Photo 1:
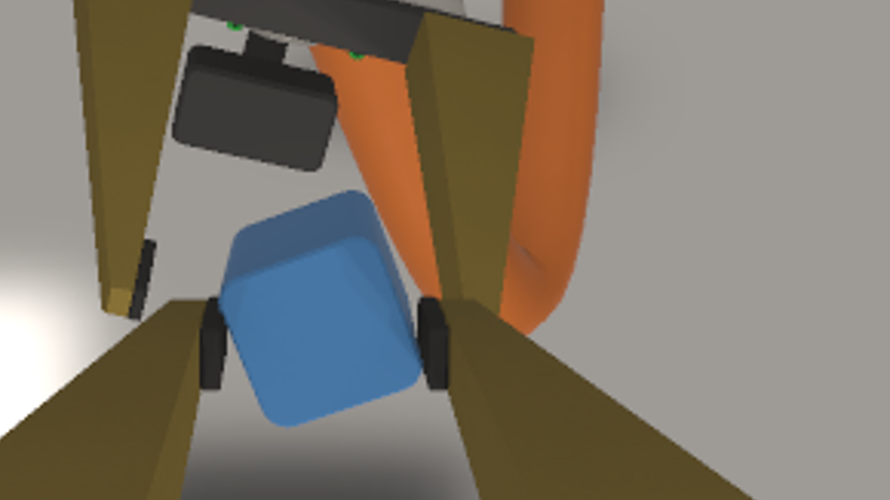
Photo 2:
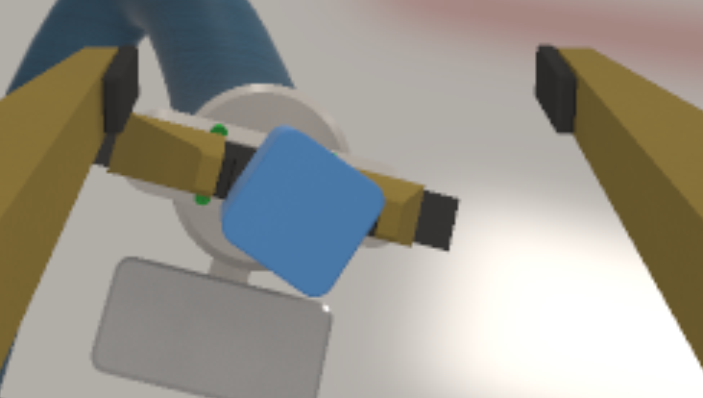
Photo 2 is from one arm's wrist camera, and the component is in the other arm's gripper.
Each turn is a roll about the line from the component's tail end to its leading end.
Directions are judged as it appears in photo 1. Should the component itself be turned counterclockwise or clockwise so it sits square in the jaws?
Clockwise
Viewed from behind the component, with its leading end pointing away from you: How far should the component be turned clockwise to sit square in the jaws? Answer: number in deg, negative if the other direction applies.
21
